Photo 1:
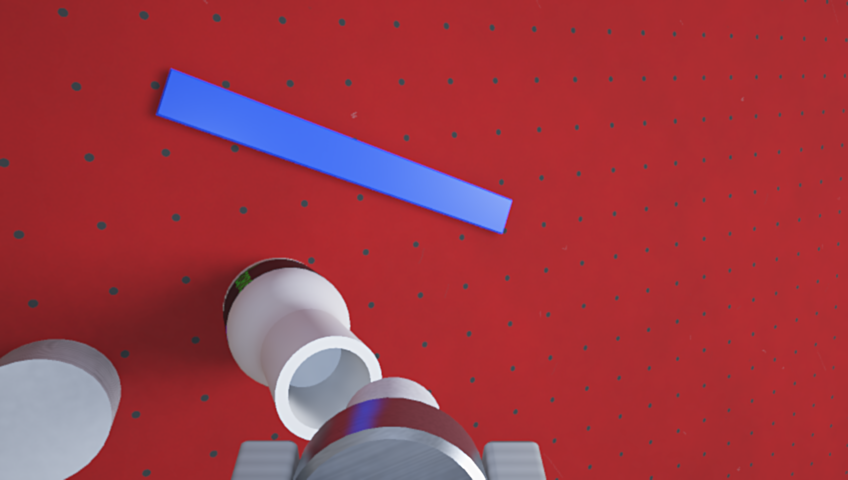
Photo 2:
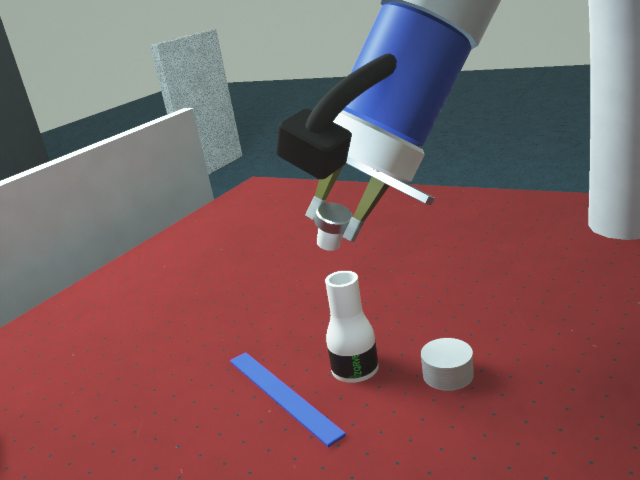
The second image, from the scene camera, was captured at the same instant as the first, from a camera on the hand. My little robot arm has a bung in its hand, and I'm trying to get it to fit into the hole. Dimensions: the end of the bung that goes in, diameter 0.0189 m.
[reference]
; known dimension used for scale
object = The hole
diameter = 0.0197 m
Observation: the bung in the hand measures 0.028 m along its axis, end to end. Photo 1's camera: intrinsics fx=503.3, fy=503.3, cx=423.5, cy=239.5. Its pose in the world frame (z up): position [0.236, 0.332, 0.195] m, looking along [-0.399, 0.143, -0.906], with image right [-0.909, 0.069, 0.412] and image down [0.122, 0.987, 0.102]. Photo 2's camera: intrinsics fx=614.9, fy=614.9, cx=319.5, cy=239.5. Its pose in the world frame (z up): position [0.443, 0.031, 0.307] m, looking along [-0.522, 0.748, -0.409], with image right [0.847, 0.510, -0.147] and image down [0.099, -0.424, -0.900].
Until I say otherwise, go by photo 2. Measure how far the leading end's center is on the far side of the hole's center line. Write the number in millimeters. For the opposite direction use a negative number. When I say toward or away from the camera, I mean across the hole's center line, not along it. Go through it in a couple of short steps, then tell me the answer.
Photo 2: leading end at (328, 243), hole at (341, 278)
Photo 1: leading end at (392, 425), hole at (330, 388)
Let g be the gap along the axis, d the offset away from photo 2's camera, and s the offset to the right in photo 2
s ≈ -5.6 mm
In photo 2 it looks 27.4 mm out along the axis: 0.88 g + 0.47 d = 27.4
In photo 1 it looks 11.5 mm out along the axis: 0.44 g + 0.89 d + 0.14 s = 11.5
Solving: g = 32.3 mm, d = -2.2 mm
So: -2.2

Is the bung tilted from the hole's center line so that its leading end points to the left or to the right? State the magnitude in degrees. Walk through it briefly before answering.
Leading end at (328, 243)
20 mm back along its center line: (332, 221)
If it were straight, that would be at (324, 218)
The difference has a component of 7.7 px to the right
At about 1.37 px/mm, that's 7.7 / 1.37 = 5.6 mm
Its tail end leans asin(5.6 / 20) = 16° that way, so its leading end points to the left
So: Left, 16°

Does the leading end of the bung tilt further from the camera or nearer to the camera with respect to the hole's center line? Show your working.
Leading end at (328, 243)
20 mm back along its center line: (332, 221)
If it were straight, that would be at (324, 218)
The difference has a component of 2.4 px nearer to the camera
At about 0.52 px/mm, that's 2.4 / 0.52 = 4.6 mm
Its tail end leans asin(4.6 / 20) = 13° that way, so its leading end points further from the camera
So: Further

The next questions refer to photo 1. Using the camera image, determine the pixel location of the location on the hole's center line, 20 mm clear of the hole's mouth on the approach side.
(355, 426)

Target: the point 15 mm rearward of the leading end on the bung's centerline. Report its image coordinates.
(391, 473)

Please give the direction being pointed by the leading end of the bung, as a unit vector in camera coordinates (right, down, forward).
[-0.05, -0.10, 0.99]

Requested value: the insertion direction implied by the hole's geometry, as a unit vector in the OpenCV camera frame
[-0.41, -0.10, 0.91]

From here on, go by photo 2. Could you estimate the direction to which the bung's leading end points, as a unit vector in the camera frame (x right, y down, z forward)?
[-0.15, 0.79, 0.60]

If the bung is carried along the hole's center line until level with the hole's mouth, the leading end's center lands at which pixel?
(334, 281)

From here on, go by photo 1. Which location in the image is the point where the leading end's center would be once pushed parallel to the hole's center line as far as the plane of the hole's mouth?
(343, 365)
